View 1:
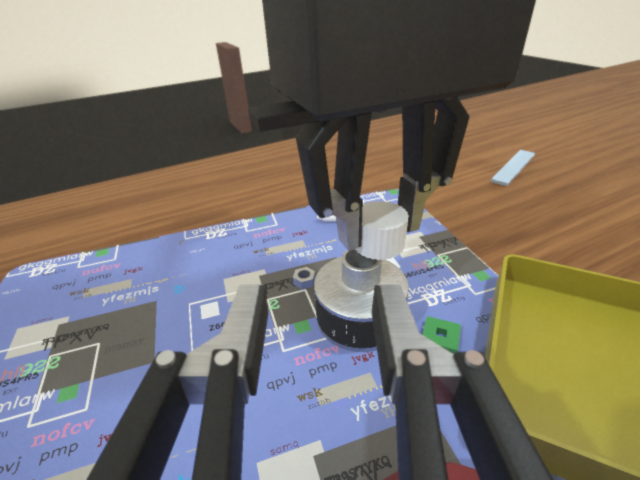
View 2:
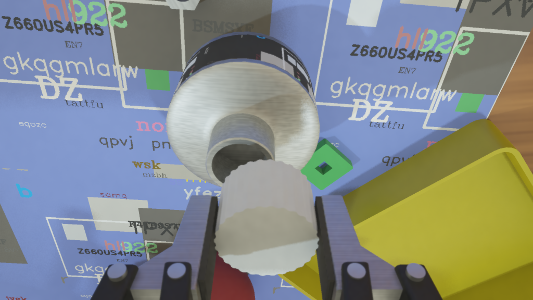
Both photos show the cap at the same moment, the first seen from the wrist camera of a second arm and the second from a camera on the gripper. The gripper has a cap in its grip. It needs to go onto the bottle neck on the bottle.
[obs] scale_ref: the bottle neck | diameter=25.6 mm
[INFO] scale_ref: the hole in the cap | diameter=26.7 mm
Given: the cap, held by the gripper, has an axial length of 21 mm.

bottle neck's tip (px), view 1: [361, 257]
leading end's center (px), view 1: [378, 243]
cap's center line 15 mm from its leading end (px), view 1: [380, 223]
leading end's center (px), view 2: [266, 195]
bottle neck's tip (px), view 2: [240, 167]
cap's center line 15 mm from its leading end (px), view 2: [266, 227]
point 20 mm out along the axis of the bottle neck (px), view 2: [236, 205]
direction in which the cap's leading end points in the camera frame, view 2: [0.00, -0.59, 0.81]
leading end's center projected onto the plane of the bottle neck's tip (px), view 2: [266, 175]
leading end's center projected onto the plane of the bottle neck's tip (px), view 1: [377, 257]
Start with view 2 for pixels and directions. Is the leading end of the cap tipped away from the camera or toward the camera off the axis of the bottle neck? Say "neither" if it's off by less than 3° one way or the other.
neither
